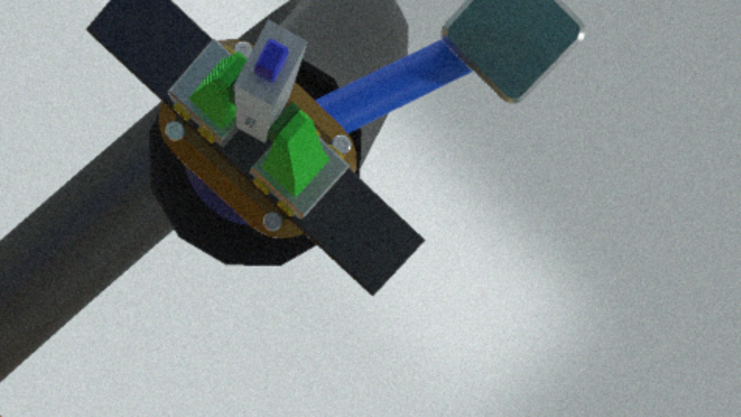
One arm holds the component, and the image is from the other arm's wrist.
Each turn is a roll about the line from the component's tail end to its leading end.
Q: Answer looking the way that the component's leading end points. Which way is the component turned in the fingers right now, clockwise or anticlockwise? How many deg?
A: Clockwise, 14 degrees
